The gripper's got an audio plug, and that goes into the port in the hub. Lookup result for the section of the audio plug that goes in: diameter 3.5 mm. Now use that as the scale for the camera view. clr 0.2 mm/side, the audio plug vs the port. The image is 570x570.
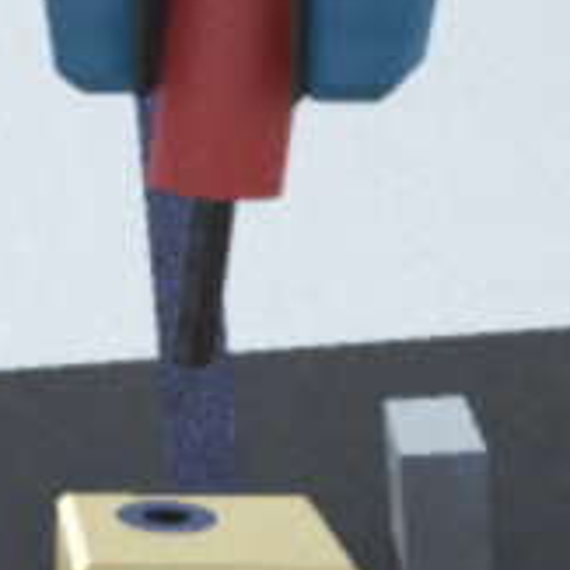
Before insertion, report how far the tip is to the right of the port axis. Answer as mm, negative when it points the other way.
1

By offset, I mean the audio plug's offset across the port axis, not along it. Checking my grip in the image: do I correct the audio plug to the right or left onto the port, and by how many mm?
Left, 1 mm

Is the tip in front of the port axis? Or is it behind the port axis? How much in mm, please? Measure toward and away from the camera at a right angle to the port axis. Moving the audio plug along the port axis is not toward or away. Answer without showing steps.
2 mm behind

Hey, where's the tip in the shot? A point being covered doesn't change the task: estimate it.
(191, 364)

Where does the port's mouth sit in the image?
(166, 516)

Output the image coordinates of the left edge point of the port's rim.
(141, 515)

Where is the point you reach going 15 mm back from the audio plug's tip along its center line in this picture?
(216, 174)

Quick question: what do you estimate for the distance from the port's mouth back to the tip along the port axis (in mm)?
12

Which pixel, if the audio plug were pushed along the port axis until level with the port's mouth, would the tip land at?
(184, 510)
